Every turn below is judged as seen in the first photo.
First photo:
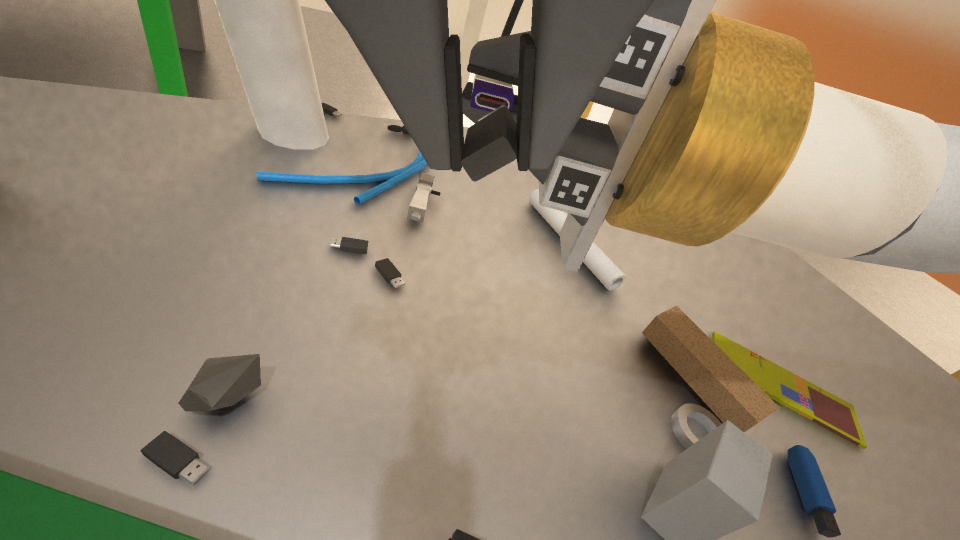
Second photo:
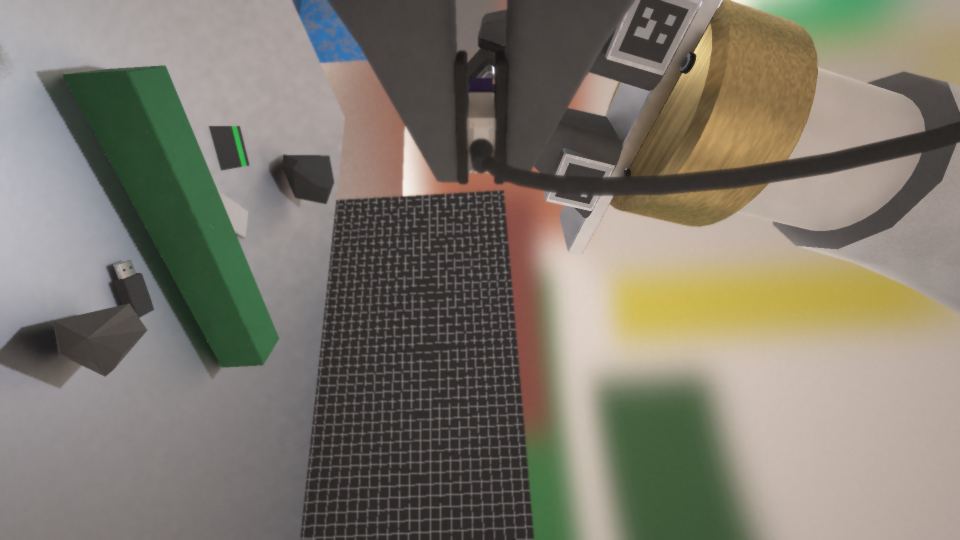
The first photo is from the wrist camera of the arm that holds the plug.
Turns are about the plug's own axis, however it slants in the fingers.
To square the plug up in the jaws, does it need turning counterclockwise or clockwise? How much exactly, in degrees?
clockwise, 31°
